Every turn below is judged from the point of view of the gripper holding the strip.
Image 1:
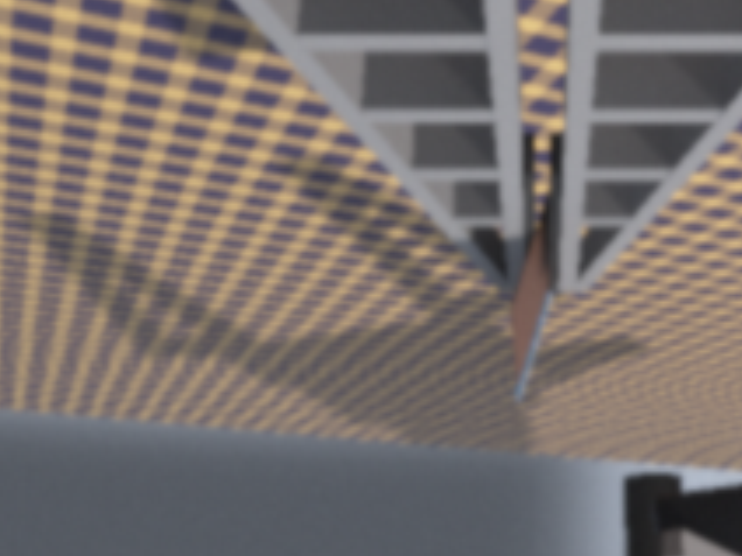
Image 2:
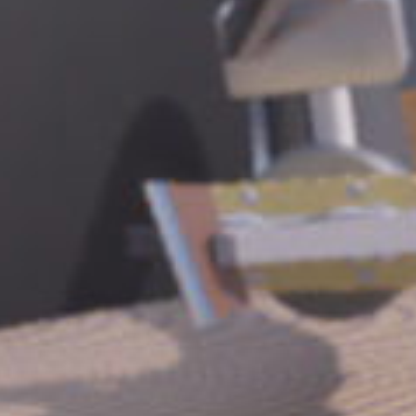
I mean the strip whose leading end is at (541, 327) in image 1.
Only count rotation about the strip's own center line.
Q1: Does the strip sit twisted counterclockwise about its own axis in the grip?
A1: No
